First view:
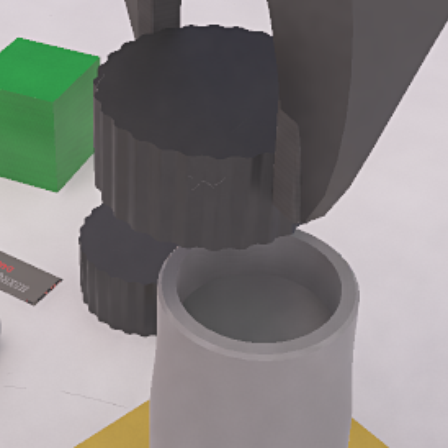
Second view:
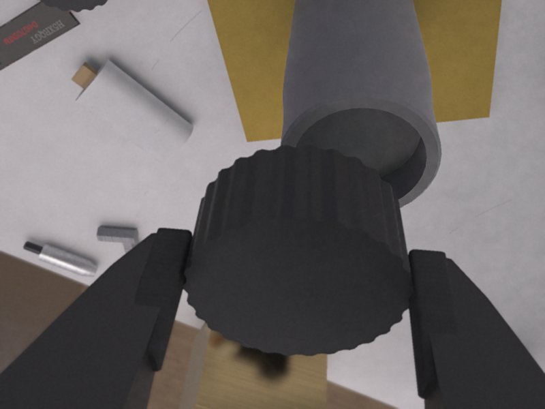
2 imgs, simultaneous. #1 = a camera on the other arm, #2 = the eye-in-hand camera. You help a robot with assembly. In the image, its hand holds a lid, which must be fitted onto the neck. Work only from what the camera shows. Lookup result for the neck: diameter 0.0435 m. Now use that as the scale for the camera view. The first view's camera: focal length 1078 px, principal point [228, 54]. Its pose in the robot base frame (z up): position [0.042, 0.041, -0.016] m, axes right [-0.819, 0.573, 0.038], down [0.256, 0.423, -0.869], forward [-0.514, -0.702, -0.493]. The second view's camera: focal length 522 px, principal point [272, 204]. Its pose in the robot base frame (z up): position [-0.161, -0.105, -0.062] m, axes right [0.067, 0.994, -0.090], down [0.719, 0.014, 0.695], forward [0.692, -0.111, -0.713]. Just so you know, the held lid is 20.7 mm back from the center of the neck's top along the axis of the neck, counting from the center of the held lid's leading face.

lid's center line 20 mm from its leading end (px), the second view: [296, 289]
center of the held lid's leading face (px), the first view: [211, 172]
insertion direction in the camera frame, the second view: [0.09, -0.70, 0.71]
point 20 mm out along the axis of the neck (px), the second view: [360, 215]
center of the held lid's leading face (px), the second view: [298, 224]
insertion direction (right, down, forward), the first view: [-0.04, 0.87, 0.49]
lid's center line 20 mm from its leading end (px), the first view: [216, 93]
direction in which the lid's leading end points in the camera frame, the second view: [0.06, -0.69, 0.72]
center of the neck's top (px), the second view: [358, 163]
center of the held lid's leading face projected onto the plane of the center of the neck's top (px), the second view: [302, 170]

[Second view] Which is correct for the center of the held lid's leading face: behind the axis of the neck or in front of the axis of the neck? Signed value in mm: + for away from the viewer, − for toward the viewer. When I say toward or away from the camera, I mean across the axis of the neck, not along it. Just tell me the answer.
3

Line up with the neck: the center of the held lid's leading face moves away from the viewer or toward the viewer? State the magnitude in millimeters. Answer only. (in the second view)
toward, 3 mm
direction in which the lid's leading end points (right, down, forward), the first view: [-0.06, 0.86, 0.51]
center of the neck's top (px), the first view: [258, 282]
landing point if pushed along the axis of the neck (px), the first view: [208, 248]

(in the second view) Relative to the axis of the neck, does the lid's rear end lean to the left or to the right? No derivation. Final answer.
right

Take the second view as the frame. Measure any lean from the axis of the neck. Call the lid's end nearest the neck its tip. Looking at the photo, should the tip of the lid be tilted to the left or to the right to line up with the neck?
To the right.
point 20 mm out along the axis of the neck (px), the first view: [263, 208]

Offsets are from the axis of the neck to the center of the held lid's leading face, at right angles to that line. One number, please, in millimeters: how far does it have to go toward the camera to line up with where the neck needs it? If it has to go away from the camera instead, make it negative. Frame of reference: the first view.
+11 mm

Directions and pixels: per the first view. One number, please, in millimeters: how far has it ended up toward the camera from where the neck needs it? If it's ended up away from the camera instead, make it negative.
-11 mm
